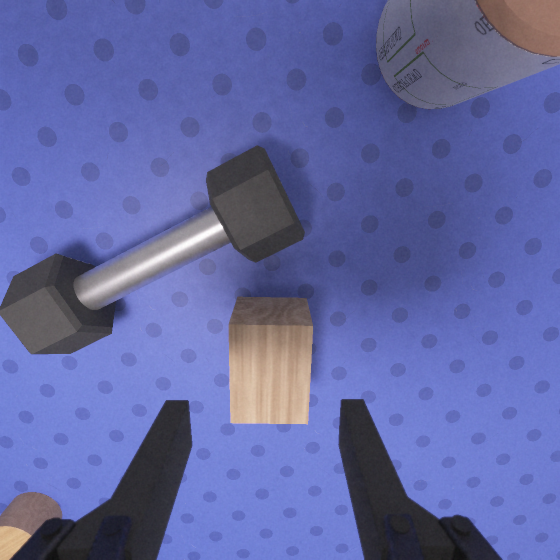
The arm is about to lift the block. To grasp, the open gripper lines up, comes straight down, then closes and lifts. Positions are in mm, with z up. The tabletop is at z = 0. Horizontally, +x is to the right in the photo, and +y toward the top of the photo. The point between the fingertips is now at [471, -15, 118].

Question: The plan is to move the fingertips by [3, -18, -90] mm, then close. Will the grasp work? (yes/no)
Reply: yes

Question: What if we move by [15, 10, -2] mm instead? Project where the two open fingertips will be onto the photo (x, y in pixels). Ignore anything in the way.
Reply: [228, 398] and [377, 397]

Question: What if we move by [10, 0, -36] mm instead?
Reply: [228, 374] and [348, 374]
